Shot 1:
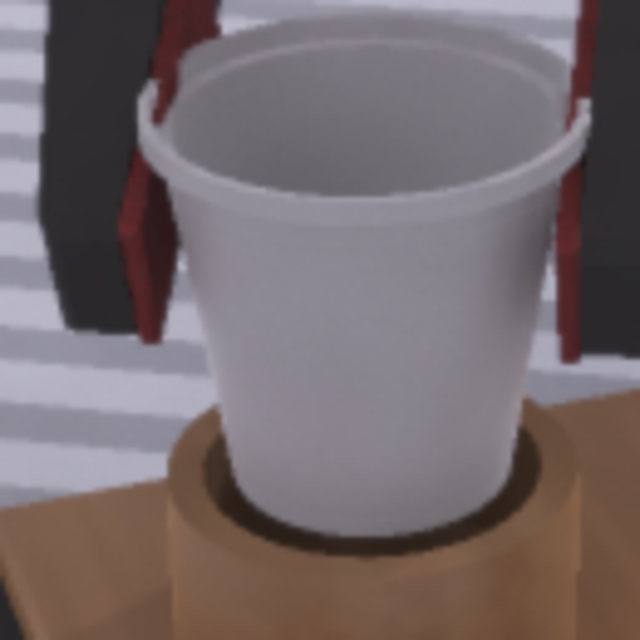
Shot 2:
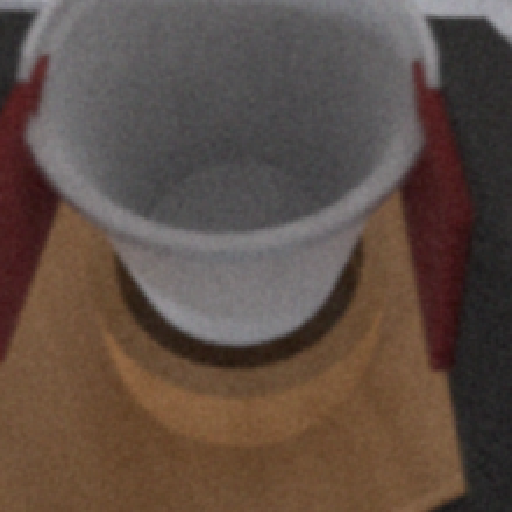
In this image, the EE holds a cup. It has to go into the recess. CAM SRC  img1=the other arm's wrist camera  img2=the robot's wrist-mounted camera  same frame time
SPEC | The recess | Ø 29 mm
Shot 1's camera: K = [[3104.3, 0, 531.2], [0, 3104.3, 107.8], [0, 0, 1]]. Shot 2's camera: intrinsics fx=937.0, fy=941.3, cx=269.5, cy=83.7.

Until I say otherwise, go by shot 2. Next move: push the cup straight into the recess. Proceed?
Yes. It's lined up and straight, so slide it straight in.
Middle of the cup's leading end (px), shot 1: (372, 461)
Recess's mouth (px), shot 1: (372, 464)
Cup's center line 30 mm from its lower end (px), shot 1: (365, 144)
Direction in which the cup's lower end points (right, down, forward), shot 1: [0.00, 0.91, 0.42]
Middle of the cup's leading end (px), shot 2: (239, 246)
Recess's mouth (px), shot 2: (239, 247)
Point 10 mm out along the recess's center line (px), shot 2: (236, 203)
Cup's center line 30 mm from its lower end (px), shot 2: (230, 88)
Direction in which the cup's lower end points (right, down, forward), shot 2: [0.00, 0.61, 0.79]
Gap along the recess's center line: 0.3 mm
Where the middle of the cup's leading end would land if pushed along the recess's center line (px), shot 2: (239, 247)
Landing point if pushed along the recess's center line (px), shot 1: (372, 464)
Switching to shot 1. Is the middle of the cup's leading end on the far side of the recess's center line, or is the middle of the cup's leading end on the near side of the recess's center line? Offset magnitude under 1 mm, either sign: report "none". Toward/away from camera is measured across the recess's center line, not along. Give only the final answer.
none
